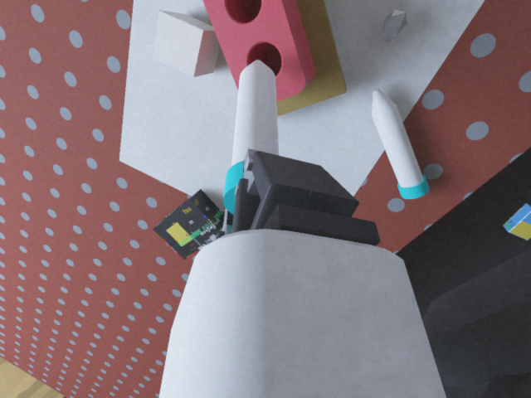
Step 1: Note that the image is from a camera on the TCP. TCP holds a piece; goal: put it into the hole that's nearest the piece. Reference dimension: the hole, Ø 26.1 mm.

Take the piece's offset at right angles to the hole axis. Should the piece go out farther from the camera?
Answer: No
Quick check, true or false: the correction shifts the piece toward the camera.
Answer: True
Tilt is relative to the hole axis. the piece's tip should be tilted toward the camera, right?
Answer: yes
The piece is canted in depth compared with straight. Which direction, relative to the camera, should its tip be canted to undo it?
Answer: Toward the camera
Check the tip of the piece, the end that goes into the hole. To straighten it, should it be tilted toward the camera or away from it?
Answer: Toward the camera
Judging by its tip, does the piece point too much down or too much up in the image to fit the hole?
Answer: up
